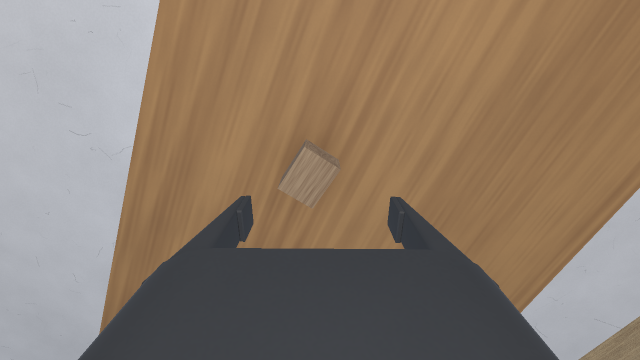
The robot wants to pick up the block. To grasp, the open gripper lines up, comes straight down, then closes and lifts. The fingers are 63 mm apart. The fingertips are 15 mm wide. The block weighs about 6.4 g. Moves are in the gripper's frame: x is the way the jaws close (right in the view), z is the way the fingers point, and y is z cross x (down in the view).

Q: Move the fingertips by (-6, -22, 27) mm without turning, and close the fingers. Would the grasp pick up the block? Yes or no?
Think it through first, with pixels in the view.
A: Open fingertips: (249, 148) and (369, 149)
Their height above the table: 12 mm
Way in: clear.
The fingers overlap it by 6 mm from their tips.
They meet a corner or a slope.
That's too steep for friction to hold.
Answer: No
